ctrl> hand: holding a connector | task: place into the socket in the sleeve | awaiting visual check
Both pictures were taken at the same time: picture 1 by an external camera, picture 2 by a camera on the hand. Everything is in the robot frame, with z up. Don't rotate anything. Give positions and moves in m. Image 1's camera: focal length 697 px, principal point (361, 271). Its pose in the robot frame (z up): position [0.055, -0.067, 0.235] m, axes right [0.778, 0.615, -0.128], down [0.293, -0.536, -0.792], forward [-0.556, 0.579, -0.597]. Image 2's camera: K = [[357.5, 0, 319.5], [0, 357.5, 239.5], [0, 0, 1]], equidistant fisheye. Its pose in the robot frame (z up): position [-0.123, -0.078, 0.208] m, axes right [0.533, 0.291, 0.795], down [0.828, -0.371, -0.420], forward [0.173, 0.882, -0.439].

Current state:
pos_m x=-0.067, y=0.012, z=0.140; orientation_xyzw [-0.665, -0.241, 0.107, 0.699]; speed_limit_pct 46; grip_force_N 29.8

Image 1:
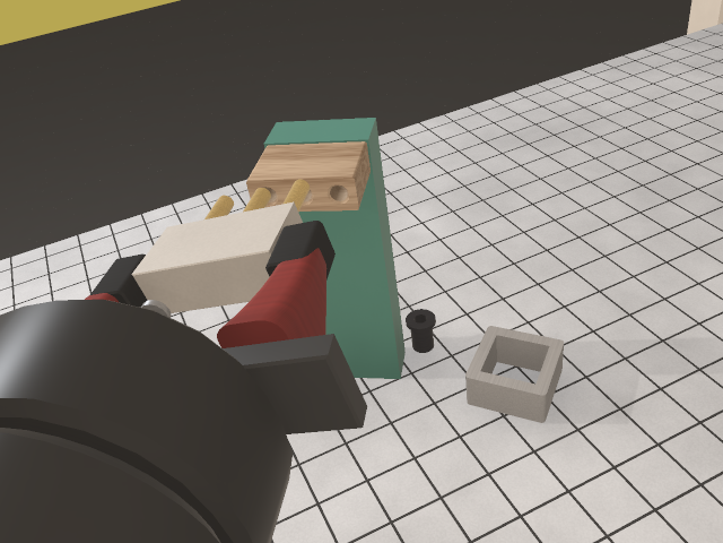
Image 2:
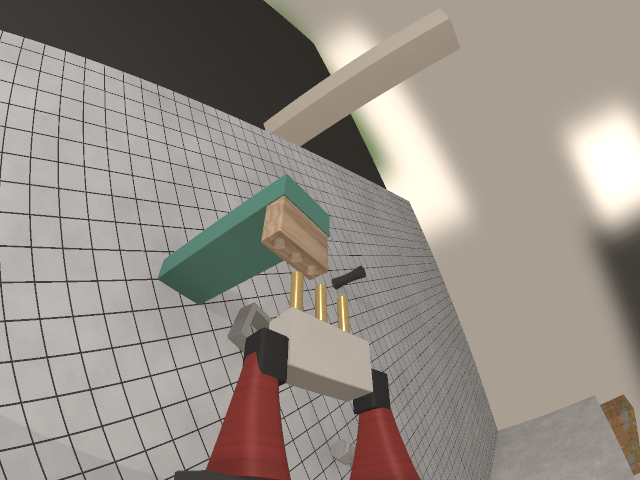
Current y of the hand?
0.012

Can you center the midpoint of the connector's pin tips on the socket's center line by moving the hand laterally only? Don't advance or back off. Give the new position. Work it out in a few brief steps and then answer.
Now at x=-0.067, y=0.012, z=0.140
Move by x=0.002, y=0.001, z=-0.016
x: -0.067 + 0.002 = -0.065
y: 0.012 + 0.001 = 0.013
z: 0.140 - 0.016 = 0.124
Final answer: x=-0.065, y=0.013, z=0.124
